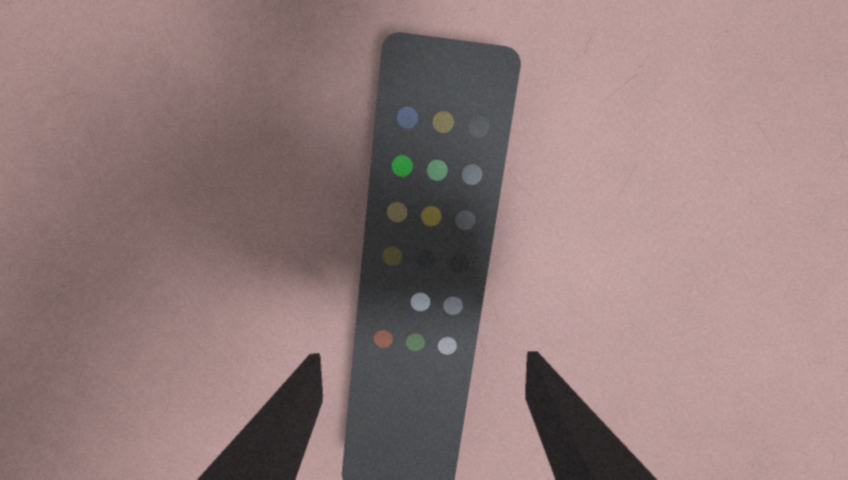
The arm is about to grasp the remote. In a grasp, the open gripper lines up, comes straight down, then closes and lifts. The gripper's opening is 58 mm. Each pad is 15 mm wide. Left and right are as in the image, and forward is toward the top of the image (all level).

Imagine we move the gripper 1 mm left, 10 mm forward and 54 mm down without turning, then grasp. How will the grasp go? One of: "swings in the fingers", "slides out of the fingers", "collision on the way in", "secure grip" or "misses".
secure grip

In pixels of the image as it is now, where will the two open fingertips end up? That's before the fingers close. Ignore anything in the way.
[346, 282] and [492, 281]

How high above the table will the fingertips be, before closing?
4 mm

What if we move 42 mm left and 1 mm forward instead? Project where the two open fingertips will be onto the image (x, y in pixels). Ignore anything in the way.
[175, 373] and [379, 371]

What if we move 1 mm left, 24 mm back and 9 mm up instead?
[316, 472] and [525, 469]

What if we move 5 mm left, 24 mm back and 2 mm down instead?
[311, 445] and [504, 443]

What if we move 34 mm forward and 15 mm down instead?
[326, 248] and [520, 246]
